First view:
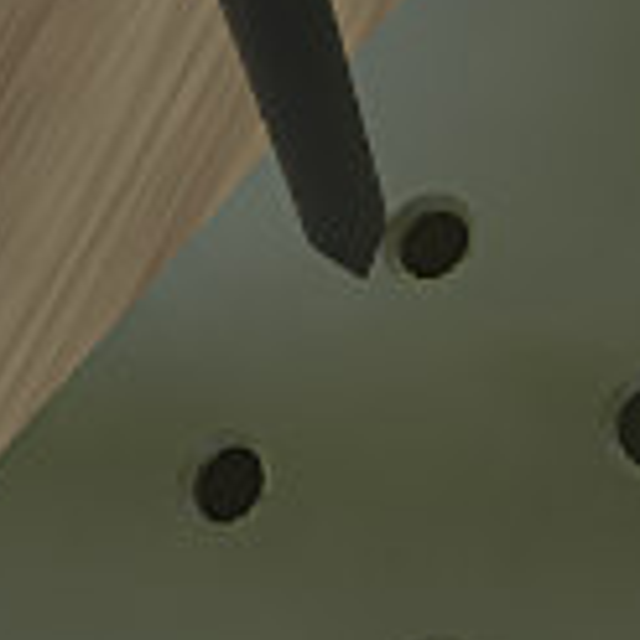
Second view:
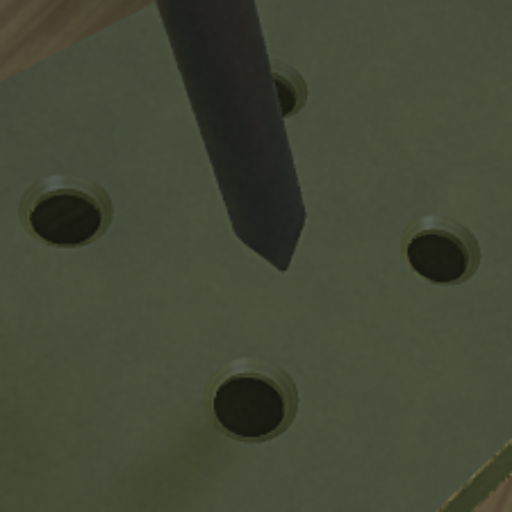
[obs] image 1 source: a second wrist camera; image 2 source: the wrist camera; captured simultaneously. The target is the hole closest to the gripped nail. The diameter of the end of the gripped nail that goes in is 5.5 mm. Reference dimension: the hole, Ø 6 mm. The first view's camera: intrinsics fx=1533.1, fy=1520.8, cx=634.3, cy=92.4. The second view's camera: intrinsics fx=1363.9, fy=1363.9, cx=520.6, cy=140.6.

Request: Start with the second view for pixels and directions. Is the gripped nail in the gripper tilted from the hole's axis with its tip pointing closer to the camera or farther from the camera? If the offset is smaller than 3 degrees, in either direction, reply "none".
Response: farther
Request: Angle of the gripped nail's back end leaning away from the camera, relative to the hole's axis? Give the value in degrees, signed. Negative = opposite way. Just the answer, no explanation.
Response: -9
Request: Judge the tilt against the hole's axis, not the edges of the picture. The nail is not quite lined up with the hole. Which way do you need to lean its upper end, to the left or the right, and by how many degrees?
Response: To the right, 15°
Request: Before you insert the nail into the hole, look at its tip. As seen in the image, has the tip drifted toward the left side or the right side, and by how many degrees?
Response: The right side, 15 degrees
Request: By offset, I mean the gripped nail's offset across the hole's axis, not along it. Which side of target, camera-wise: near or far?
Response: Far.
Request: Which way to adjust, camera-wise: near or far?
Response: Near.
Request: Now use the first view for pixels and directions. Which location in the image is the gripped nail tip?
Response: (362, 274)
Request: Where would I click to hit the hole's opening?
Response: (428, 239)
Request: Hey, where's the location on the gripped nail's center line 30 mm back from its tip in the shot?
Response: (288, 38)
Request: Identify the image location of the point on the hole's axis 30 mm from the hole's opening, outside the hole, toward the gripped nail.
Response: (243, 81)
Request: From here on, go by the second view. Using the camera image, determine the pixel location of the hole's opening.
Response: (251, 399)
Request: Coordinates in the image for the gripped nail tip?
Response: (283, 266)
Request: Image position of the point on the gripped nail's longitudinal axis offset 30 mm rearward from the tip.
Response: (219, 48)
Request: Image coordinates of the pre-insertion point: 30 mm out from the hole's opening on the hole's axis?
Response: (316, 194)
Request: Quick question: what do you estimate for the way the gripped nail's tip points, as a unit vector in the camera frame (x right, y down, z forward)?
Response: [-0.02, 0.53, 0.85]
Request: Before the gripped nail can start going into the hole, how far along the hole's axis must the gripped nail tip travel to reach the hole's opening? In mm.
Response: 10.9 mm
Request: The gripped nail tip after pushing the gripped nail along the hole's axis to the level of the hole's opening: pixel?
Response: (262, 333)
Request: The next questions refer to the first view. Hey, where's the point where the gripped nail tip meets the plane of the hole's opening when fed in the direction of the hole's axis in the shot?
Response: (421, 317)
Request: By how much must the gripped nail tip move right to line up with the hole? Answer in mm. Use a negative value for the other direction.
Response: 0.2
